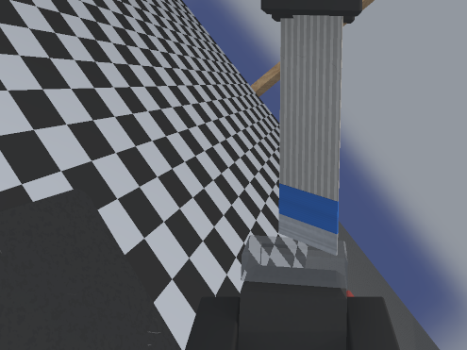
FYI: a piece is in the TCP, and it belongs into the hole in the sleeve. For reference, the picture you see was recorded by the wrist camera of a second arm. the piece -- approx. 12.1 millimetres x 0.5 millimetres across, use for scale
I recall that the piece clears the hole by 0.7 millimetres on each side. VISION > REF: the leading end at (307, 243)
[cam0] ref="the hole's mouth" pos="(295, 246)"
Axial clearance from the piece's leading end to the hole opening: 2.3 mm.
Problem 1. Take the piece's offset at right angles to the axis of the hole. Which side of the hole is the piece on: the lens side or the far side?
the lens side
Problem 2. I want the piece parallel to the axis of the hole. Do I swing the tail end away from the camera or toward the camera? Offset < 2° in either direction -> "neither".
away
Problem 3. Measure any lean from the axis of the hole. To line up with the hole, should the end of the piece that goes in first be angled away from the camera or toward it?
toward
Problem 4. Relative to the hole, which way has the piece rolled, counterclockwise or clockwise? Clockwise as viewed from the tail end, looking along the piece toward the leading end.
clockwise
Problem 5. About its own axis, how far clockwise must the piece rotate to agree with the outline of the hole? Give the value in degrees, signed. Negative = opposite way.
-27
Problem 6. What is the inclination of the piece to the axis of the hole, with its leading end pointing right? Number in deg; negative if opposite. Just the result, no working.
1
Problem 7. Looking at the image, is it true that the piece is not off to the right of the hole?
No
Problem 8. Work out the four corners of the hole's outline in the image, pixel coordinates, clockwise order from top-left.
(262, 241), (330, 246), (330, 250), (260, 245)
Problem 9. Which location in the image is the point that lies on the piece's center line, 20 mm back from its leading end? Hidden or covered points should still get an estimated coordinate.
(308, 138)
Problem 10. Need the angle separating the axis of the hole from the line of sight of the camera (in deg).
66°
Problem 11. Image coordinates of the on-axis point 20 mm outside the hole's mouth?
(298, 140)
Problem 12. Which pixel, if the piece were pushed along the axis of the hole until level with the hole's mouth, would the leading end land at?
(306, 256)
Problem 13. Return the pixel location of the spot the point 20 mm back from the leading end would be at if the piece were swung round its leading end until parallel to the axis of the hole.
(310, 132)
